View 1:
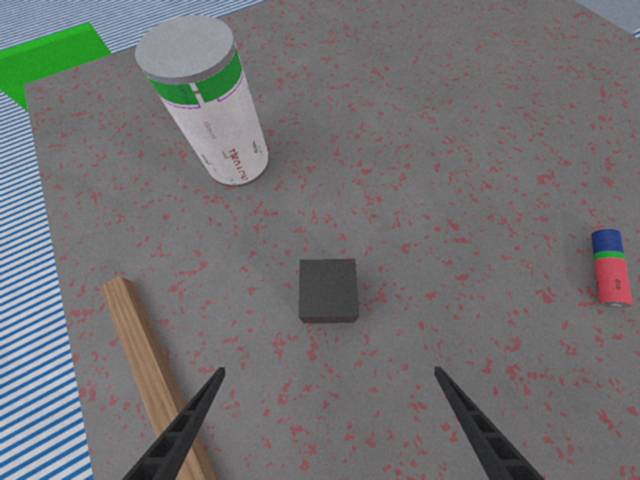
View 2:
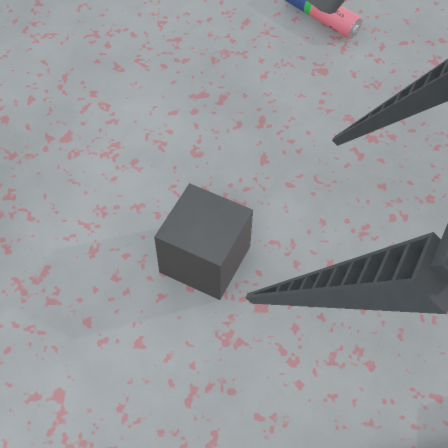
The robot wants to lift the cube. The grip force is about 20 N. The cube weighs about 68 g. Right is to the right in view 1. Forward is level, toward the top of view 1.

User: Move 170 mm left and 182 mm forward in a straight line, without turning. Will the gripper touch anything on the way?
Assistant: Yes.
